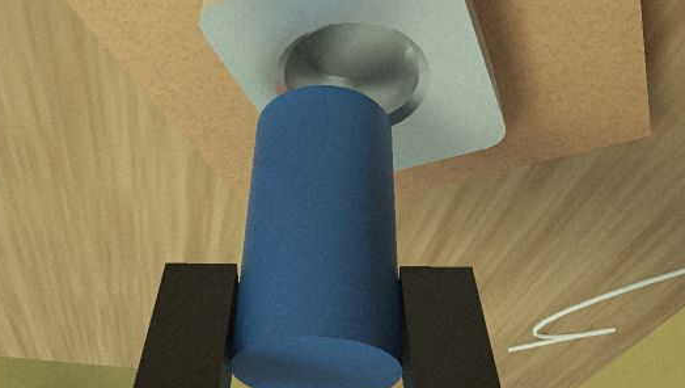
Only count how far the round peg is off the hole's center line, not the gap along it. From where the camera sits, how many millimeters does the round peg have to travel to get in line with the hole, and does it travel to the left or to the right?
5.9 mm, to the right
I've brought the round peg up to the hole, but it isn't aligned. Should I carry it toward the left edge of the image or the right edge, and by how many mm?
The right edge, 5.9 mm
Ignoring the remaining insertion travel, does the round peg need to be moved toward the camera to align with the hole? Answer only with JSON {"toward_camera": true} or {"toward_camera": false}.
{"toward_camera": true}
